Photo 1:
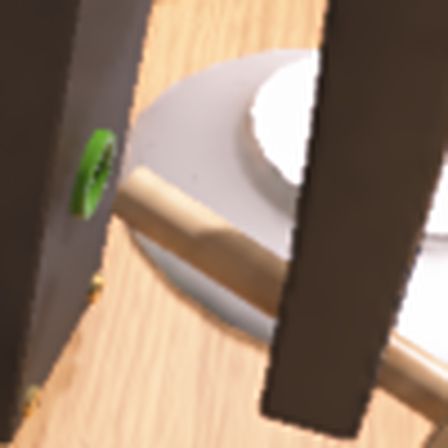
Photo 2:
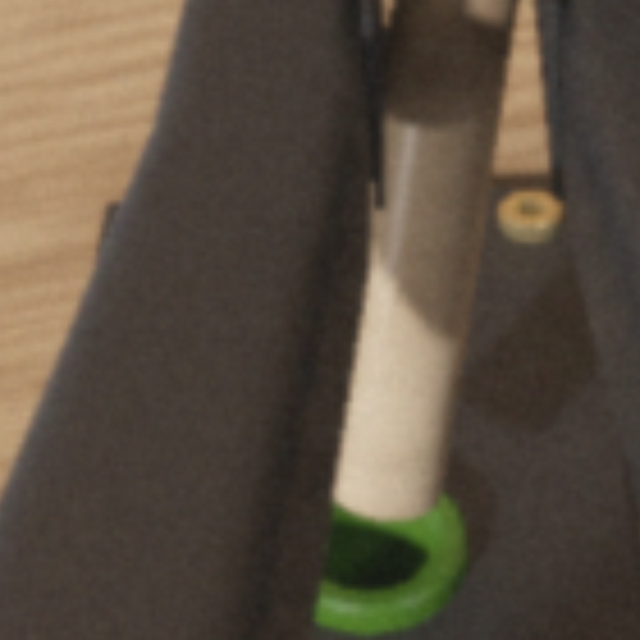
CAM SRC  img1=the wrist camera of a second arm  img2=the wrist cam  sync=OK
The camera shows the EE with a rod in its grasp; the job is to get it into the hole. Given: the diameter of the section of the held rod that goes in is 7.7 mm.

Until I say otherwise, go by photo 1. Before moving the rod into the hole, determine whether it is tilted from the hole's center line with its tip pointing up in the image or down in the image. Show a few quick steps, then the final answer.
Tip at x=126, y=190
30 mm back along its center line: x=307, y=308
If it were straight, that would be at x=335, y=256
The difference has a component of 57.9 px down in the image
At about 7.57 px/mm, that's 57.9 / 7.57 = 7.6 mm
Its tail end leans asin(7.6 / 30) = 15° that way, so its tip points up in the image
Answer: up
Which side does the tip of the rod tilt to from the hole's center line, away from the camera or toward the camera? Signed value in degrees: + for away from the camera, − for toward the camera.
2
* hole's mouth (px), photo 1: x=99, y=177
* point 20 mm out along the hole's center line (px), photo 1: x=235, y=220
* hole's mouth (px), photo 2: x=369, y=534
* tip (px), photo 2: x=382, y=483
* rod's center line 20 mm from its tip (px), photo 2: x=424, y=204
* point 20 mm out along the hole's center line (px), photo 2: x=349, y=291
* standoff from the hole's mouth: 4.3 mm
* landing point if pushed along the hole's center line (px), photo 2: x=386, y=533
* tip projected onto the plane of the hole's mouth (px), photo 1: x=96, y=181
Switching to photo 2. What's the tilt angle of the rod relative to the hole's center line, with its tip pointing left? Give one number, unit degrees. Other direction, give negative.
11
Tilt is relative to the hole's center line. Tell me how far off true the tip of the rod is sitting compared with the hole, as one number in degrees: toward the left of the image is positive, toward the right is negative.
11°
